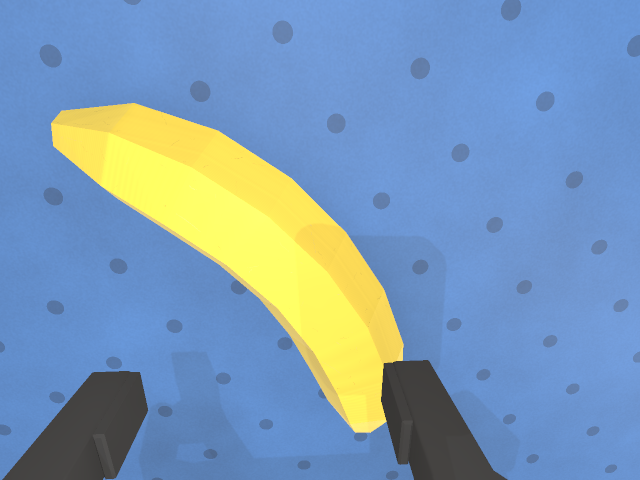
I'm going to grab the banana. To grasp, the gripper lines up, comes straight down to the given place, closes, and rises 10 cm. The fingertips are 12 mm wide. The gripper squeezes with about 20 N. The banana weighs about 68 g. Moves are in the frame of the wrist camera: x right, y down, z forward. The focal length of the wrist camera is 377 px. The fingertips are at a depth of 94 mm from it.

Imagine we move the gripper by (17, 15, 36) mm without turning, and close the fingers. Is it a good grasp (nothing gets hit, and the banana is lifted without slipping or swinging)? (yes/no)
yes

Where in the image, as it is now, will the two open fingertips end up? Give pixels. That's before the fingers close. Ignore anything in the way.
(243, 391) and (413, 384)

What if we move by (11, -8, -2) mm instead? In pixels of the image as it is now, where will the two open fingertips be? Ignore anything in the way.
(188, 360) and (428, 351)
